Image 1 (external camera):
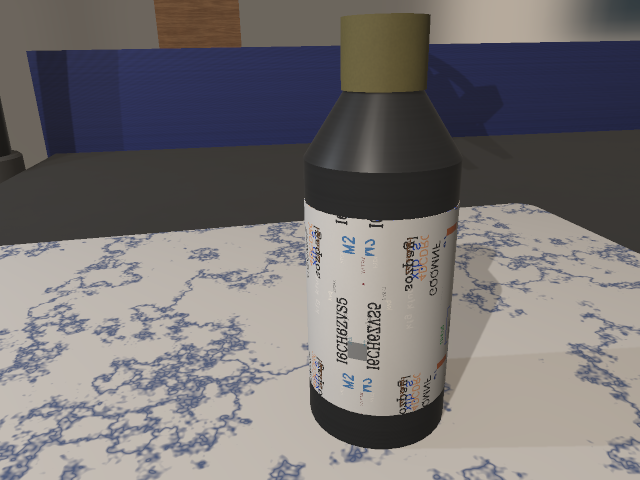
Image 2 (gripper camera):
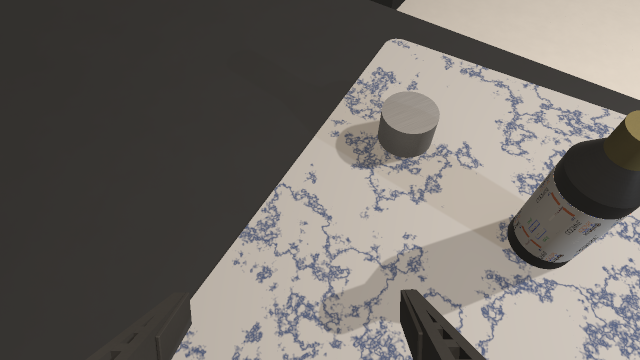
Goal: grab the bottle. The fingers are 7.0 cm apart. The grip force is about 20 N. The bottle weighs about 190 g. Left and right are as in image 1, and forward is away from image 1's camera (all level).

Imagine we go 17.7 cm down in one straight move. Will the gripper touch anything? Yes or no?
No
